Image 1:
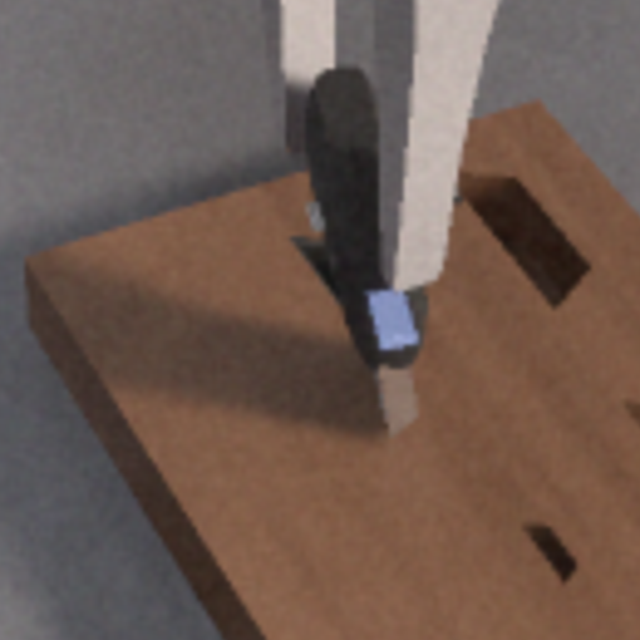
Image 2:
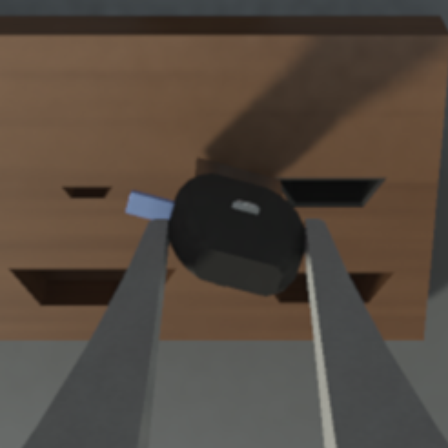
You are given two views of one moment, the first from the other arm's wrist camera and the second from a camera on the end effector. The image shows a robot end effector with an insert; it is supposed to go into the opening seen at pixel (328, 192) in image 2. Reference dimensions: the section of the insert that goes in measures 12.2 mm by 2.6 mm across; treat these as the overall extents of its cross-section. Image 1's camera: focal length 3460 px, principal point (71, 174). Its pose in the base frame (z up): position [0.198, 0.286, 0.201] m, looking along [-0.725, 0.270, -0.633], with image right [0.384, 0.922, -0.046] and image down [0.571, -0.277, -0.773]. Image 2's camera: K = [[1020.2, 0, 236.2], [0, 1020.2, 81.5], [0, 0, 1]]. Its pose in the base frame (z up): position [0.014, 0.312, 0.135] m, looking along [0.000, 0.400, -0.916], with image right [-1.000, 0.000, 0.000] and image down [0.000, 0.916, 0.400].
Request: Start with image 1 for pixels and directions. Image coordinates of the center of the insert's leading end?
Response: (392, 385)

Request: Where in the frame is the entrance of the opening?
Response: (355, 284)

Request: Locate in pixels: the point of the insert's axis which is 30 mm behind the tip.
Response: (347, 110)

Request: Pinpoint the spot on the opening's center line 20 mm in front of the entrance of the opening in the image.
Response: (356, 98)

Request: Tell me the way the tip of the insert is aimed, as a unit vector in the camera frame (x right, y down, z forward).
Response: [0.17, 0.73, 0.66]

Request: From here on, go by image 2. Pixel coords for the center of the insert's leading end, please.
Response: (235, 176)

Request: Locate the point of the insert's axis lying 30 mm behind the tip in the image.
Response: (237, 272)

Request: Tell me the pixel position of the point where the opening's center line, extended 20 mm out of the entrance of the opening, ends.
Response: (341, 272)

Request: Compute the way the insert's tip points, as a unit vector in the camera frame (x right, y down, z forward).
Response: [-0.01, -0.27, 0.96]

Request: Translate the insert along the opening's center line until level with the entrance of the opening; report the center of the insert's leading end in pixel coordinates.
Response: (235, 173)

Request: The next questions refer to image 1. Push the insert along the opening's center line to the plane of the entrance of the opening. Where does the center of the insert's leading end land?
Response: (392, 392)

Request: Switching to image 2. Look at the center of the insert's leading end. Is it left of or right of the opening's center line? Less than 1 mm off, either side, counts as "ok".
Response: Left

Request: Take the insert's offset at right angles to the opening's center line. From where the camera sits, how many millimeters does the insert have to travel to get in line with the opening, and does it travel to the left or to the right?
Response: 13 mm, to the right

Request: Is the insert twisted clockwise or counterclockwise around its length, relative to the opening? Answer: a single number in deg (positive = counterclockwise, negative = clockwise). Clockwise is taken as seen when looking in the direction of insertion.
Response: -16

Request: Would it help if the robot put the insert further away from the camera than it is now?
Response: Yes

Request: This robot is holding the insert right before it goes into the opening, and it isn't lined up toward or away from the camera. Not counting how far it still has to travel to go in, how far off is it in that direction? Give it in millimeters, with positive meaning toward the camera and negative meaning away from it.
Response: +4 mm

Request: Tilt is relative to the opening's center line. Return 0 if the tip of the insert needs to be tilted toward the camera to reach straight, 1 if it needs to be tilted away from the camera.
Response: 0

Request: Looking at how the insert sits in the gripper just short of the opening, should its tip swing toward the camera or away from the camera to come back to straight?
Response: Its tip should swing 8° toward the camera.

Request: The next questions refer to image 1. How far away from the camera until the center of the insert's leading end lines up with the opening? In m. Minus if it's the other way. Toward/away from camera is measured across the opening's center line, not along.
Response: +0.013

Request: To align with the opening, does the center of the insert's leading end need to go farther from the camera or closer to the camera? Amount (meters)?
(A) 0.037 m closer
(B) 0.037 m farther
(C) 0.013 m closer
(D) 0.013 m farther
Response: D

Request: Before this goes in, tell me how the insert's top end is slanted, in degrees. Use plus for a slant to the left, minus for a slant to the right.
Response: +7°

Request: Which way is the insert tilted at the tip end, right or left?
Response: Right
